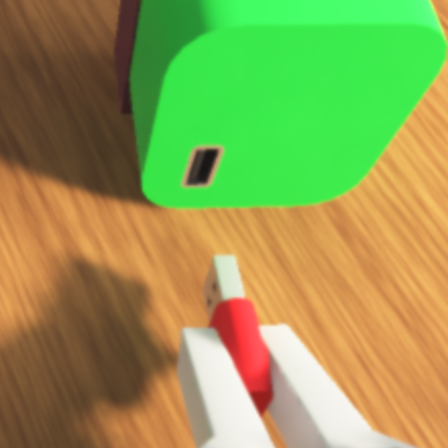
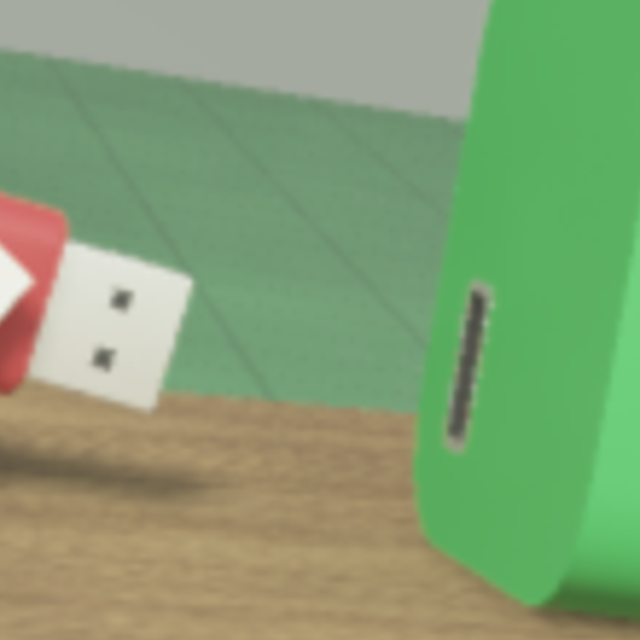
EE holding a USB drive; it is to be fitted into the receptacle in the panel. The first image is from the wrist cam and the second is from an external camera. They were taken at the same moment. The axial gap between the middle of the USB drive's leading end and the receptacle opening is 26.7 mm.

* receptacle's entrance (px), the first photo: x=201, y=167
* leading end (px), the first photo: x=217, y=272
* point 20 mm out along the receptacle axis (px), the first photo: x=214, y=242
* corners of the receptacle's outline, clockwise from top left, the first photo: x=196, y=149, x=220, y=148, x=206, y=184, x=185, y=185
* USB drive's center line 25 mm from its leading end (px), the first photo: x=240, y=375
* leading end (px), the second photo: x=168, y=343
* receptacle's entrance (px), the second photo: x=467, y=366
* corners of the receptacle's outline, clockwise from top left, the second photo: x=472, y=290, x=488, y=298, x=463, y=443, x=447, y=434
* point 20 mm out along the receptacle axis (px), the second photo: x=246, y=336
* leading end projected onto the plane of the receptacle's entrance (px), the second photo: x=464, y=384
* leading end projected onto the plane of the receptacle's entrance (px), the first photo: x=200, y=171
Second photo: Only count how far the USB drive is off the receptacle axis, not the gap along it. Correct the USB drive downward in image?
No
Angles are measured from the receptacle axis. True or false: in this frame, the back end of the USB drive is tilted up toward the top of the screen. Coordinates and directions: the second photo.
True
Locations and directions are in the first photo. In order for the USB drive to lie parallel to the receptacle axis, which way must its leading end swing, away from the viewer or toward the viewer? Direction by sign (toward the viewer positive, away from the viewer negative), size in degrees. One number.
8
